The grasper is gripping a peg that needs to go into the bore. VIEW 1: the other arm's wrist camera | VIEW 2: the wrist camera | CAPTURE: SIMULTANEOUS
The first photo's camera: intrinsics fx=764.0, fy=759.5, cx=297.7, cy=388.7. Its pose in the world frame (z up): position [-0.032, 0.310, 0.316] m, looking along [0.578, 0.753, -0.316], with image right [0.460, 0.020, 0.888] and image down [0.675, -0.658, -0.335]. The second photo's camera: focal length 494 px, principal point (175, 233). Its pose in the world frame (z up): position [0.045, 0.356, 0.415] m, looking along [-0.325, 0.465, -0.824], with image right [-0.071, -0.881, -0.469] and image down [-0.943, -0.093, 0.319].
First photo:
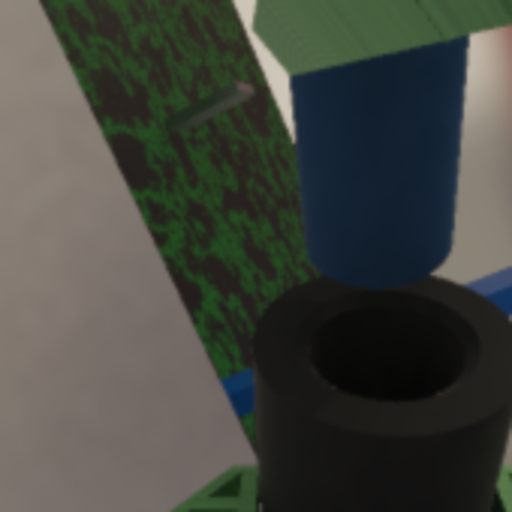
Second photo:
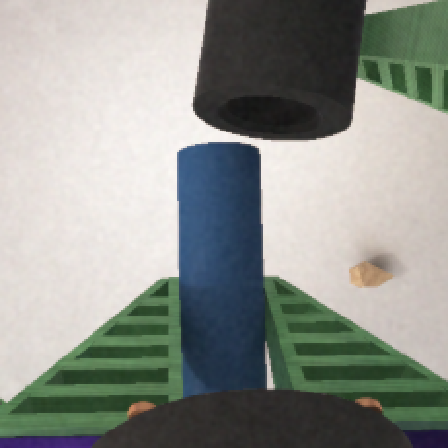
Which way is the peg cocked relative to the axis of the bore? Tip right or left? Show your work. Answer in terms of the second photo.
Tip at (218, 152)
50 mm back along its center line: (222, 351)
If it were straight, that would be at (189, 349)
The difference has a component of 33.2 px right
At about 4.06 px/mm, that's 33.2 / 4.06 = 8.2 mm
Its back end leans asin(8.2 / 50) = 9° that way, so its tip points left
Answer: left
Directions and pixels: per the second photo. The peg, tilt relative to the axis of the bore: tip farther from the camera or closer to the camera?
closer
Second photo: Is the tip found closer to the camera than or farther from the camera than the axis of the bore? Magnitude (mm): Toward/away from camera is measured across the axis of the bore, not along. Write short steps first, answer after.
The second photo: tip at (218, 152), bore at (269, 117)
The first photo: tip at (378, 239), bore at (387, 340)
Let g be the gap along the axis, d the offset away from the second photo's camera, and s the offset to the right in the second photo
s ≈ -11.3 mm
In the second photo it looks 10.1 mm out along the axis: 0.94 g + 0.34 d + 0.02 s = 10.1
In the first photo it looks -2.8 mm across the axis (right is positive): -0.97 d - 0.25 s = -2.8
Solving: g = 8.9 mm, d = 5.8 mm
Answer: farther, 5.8 mm
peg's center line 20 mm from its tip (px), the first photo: (377, 112)
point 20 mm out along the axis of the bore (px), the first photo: (400, 212)
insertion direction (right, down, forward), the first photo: [0.00, 0.75, 0.66]
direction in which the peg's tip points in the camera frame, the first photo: [0.09, 0.65, 0.75]
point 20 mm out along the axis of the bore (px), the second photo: (258, 197)
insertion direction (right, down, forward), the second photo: [0.15, -0.98, 0.09]
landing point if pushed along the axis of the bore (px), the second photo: (223, 119)
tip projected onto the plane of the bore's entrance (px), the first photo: (374, 290)
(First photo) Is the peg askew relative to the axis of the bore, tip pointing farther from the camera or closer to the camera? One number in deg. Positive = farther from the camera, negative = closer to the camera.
+9
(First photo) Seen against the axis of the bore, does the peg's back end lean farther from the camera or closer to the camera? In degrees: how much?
closer, 9 deg
